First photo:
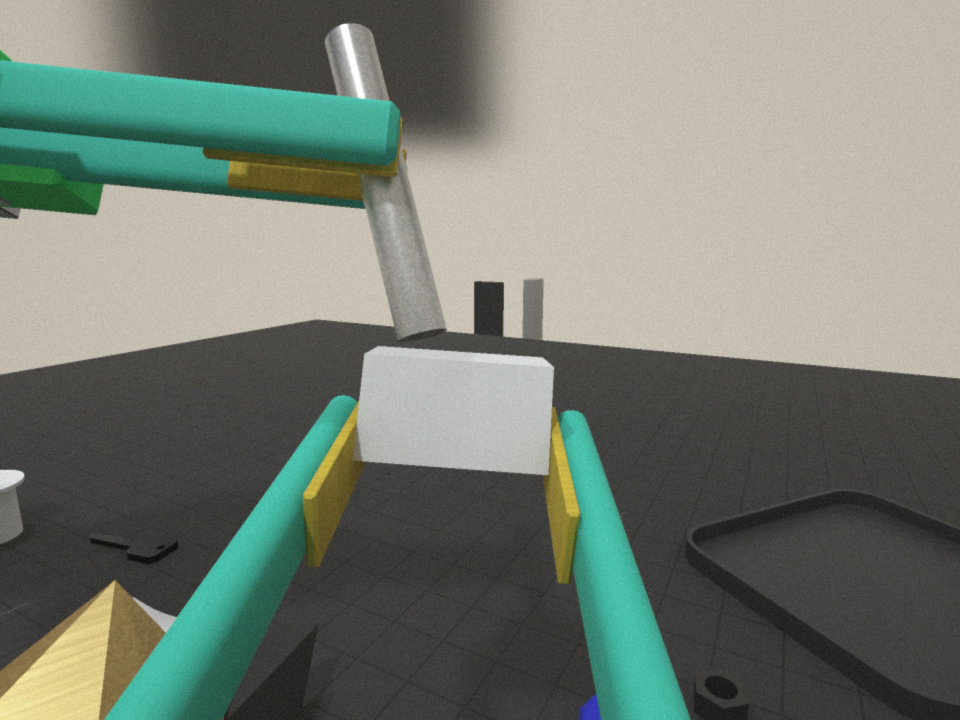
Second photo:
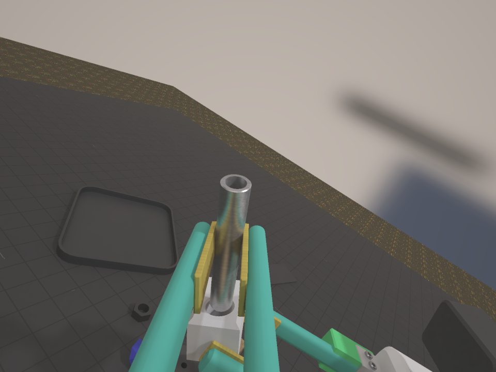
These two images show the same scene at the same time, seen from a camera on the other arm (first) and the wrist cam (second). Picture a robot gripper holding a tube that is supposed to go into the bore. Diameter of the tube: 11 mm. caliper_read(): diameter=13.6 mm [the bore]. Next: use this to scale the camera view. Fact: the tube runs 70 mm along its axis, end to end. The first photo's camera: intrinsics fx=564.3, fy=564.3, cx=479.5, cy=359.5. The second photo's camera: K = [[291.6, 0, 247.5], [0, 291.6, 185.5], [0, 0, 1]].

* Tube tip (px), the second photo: (221, 301)
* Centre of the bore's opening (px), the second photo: (219, 305)
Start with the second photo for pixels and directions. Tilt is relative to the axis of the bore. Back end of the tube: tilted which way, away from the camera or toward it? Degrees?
Toward the camera, 19°
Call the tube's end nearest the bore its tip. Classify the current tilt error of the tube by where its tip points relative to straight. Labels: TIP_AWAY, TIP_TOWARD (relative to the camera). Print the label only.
TIP_AWAY
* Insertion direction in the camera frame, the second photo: [-0.07, 0.96, 0.27]
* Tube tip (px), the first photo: (422, 335)
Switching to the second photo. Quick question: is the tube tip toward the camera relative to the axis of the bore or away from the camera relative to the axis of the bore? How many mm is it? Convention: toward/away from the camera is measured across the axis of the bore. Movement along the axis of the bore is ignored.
2.9 mm toward
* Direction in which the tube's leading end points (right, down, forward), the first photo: [0.25, 0.97, -0.08]
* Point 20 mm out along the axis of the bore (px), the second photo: (220, 270)
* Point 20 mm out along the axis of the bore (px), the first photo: (441, 271)
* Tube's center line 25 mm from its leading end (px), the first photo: (395, 227)
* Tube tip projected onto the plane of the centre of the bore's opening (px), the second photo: (220, 309)
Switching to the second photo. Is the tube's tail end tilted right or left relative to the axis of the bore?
Right
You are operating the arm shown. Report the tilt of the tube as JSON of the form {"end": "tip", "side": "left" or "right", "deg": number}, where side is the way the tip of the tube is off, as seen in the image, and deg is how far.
{"end": "tip", "side": "left", "deg": 2}
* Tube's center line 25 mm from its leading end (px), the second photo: (225, 267)
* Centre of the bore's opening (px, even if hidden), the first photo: (433, 358)
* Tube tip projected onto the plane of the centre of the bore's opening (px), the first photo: (420, 356)
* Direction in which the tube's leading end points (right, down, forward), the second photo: [-0.13, 0.81, 0.57]
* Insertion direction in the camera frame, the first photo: [-0.07, 0.98, -0.17]
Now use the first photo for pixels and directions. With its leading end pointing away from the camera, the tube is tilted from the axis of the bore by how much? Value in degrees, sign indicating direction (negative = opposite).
3
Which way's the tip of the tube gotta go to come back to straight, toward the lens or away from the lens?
Toward
